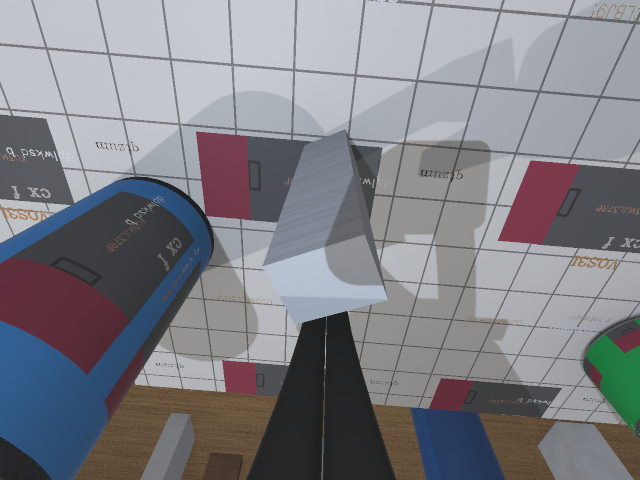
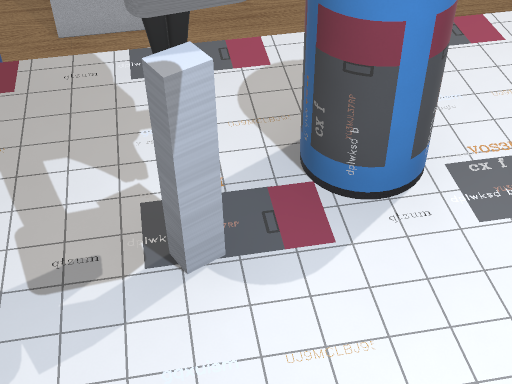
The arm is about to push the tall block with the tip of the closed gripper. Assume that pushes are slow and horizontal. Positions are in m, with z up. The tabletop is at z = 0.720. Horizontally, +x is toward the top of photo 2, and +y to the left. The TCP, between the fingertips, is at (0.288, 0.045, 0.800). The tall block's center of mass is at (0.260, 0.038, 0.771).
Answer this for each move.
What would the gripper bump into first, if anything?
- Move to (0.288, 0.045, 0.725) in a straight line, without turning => The tall block
